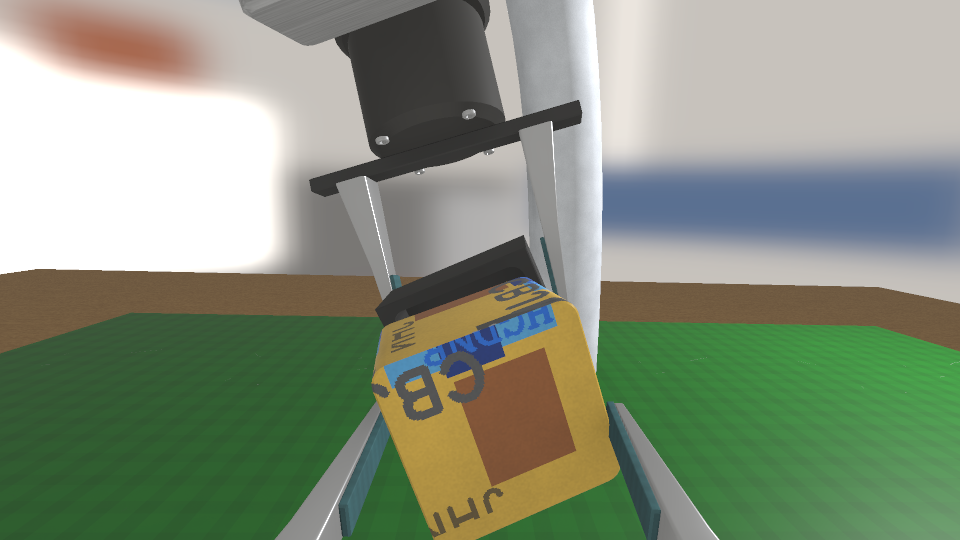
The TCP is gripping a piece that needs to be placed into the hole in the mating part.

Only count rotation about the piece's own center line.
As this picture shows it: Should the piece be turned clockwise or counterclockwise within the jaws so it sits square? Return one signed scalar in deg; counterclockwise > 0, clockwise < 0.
-18
